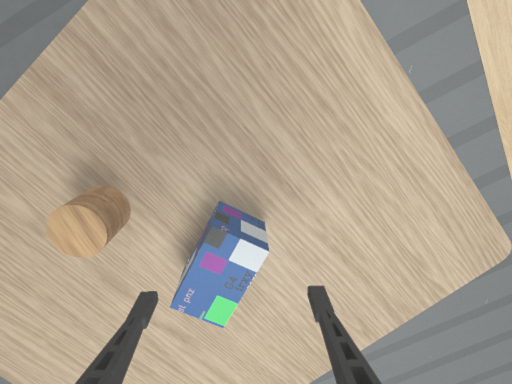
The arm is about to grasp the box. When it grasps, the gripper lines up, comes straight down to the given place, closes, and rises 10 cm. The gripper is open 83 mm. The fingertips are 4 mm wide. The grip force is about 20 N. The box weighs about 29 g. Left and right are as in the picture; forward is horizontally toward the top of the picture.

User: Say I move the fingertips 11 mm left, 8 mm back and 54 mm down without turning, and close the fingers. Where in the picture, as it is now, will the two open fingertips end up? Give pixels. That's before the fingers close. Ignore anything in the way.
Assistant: [165, 257] and [277, 254]

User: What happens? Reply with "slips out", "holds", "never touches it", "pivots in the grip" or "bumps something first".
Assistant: holds
